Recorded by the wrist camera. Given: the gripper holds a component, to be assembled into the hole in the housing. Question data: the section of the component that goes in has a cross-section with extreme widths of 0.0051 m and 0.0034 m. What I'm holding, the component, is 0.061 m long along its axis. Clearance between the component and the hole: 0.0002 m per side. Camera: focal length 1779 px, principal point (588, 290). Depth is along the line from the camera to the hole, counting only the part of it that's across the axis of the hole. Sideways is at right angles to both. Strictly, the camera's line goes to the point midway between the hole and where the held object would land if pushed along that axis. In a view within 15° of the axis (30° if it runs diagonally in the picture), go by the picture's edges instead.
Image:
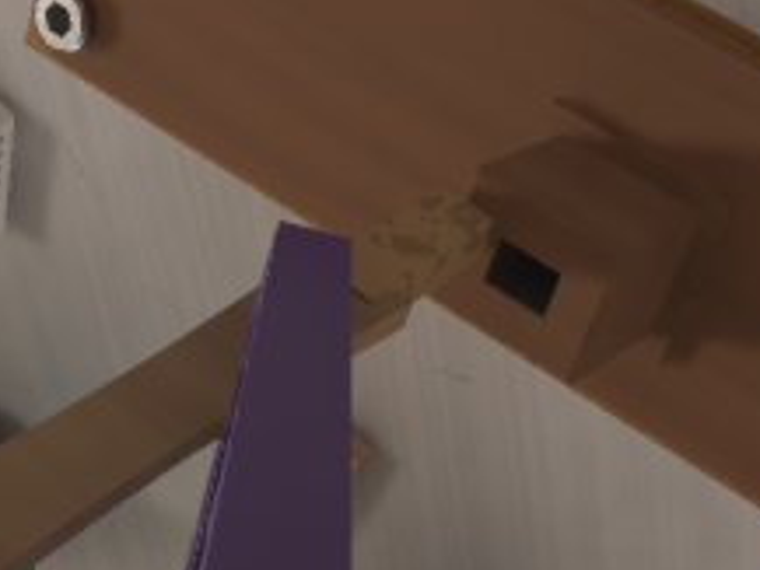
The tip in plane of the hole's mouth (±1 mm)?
Yes
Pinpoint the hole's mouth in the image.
(522, 277)
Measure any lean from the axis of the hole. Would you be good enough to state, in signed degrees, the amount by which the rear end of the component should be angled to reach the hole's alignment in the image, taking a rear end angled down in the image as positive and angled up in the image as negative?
-5°
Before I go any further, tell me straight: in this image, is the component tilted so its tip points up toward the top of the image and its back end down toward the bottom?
Yes
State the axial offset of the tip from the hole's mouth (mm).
0.4
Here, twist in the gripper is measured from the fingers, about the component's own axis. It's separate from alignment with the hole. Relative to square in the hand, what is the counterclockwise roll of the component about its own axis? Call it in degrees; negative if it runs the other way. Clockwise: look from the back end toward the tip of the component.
0
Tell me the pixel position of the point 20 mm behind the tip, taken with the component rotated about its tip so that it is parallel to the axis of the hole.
(312, 286)
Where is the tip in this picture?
(466, 219)
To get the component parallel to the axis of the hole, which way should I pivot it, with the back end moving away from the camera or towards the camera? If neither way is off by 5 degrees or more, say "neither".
Towards
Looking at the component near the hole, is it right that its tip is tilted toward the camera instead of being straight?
Yes
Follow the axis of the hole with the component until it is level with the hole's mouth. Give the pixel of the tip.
(469, 217)
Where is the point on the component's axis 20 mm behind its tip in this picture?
(304, 321)
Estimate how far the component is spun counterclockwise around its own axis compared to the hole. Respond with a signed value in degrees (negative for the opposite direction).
-3
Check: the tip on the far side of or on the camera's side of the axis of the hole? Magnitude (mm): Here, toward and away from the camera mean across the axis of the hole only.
2.0 mm to the far side
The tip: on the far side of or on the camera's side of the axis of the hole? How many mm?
2.0 mm to the far side
